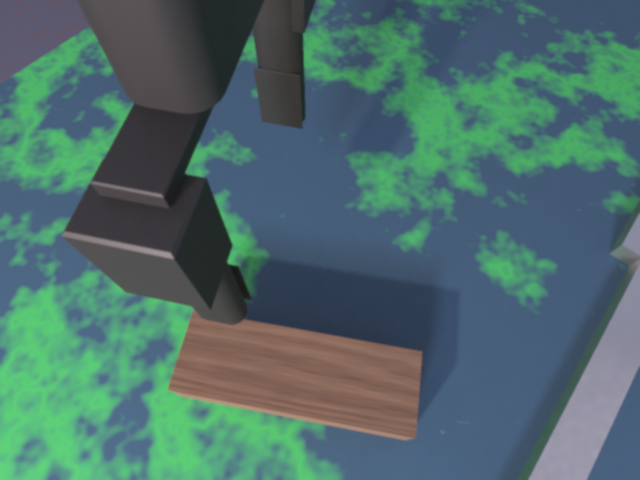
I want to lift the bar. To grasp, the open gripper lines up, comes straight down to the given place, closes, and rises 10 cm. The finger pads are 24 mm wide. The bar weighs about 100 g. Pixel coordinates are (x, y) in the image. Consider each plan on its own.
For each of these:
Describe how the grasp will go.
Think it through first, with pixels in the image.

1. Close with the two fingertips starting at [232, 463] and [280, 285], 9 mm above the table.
Way in: clear.
The fingers overlap it by 20 mm from their tips.
Width at the pads: 44 mm
Once gripped, the pads press on it head-on.
Weight: about 100 g
Center of mass: [298, 374], 24 mm horizontally from the middle of where it's gripped
The pads can hold that.
Answer: It's held firmly, and lifts cleanly.

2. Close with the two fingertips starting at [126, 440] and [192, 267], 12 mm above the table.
Way in: clear.
Between the pads: nothing. They close 4 mm to the side of it.
Answer: The fingers miss it, and close on air.

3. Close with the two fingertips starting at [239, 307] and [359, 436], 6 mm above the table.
Way in: a finger hits the bar at [379, 417].
Answer: A finger hits the bar on the way in.
